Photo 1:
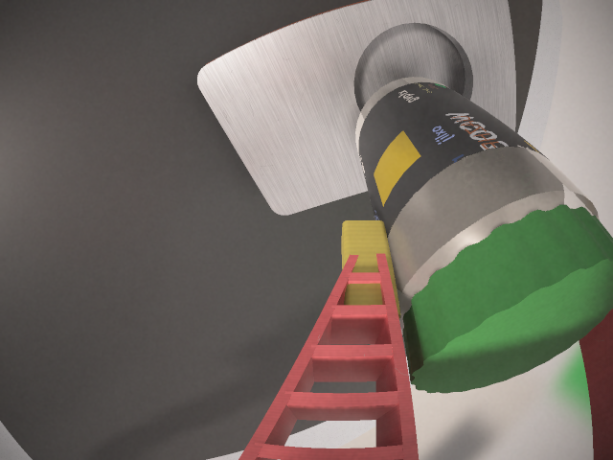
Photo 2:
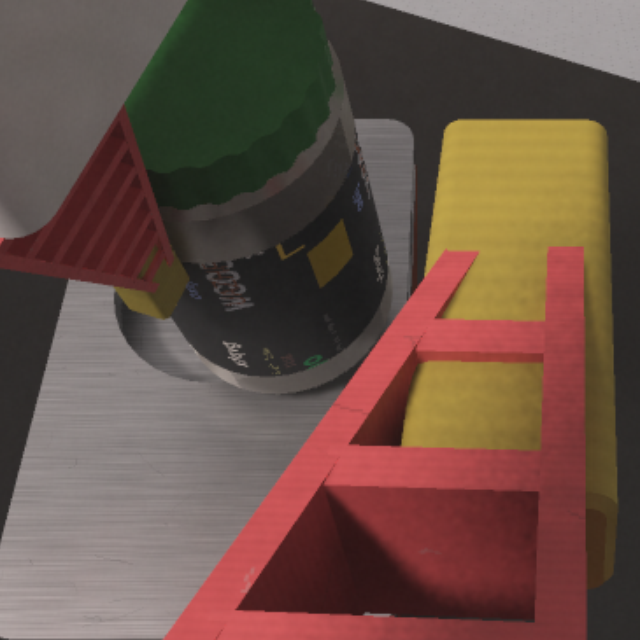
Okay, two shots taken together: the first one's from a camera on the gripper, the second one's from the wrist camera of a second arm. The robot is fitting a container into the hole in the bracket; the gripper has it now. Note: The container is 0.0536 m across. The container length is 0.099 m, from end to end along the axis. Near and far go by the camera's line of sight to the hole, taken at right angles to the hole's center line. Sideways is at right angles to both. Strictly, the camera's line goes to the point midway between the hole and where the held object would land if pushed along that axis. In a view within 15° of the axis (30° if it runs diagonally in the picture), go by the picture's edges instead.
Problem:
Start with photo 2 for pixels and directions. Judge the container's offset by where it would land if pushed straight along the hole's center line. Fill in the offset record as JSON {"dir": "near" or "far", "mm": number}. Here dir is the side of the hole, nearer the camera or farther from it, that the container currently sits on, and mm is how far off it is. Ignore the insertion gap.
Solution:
{"dir": "near", "mm": 15}
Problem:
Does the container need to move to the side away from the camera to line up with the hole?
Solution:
Yes
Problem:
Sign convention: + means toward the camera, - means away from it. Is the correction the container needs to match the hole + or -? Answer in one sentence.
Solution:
The correction is -.
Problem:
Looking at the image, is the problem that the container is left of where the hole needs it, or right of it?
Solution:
It's right of it.
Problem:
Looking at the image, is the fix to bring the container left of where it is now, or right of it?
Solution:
The fix is to bring it left.
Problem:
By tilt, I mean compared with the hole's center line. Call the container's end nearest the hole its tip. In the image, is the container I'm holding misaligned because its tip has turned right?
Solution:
Yes
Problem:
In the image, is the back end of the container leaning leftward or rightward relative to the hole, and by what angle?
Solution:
Leftward, 4°
